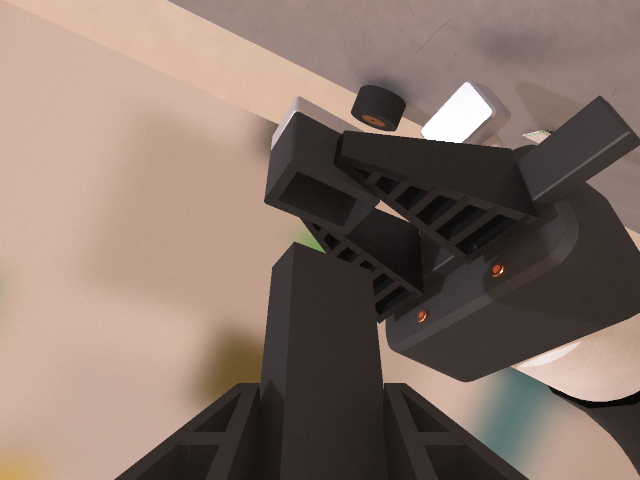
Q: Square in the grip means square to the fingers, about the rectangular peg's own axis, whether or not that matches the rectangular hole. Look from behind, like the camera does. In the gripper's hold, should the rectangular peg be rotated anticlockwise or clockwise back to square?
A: It should be rotated anticlockwise by 31.2 degrees.
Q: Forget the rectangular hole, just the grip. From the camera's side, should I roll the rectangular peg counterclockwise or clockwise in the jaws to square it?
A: counterclockwise
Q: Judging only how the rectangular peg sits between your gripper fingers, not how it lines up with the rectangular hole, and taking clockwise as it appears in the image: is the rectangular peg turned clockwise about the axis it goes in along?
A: Yes
